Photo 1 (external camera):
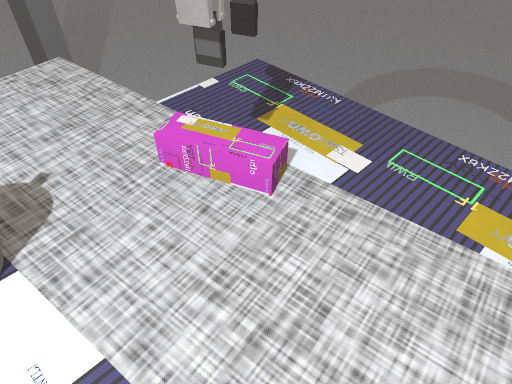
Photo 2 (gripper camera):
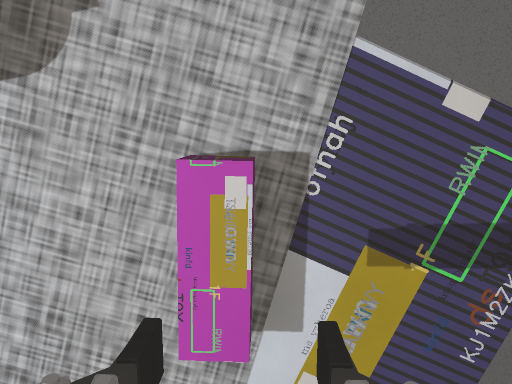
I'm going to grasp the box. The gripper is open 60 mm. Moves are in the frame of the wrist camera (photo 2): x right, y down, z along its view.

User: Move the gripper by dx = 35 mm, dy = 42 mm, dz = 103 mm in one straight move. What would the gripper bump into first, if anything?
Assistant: The box

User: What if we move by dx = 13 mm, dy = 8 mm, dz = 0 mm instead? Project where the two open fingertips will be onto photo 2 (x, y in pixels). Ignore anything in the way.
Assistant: (197, 366) and (351, 370)

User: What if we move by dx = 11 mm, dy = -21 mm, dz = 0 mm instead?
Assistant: (190, 293) and (345, 295)

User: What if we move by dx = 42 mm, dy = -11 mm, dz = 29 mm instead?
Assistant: (267, 297) and (396, 299)

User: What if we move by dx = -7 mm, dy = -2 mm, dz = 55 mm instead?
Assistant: (174, 300) and (286, 301)

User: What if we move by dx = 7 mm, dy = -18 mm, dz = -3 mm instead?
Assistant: (179, 301) and (335, 303)

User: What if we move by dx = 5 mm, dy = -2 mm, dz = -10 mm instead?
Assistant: (170, 352) and (336, 356)

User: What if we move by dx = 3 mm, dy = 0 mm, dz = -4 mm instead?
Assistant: (169, 350) and (327, 353)
